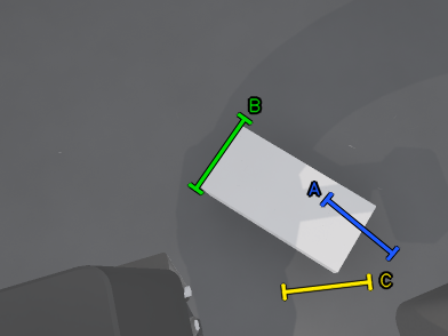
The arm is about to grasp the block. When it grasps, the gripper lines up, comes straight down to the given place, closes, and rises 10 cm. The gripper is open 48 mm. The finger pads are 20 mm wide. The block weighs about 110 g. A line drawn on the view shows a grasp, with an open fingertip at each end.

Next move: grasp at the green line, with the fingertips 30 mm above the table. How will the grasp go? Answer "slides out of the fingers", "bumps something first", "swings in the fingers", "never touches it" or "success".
success
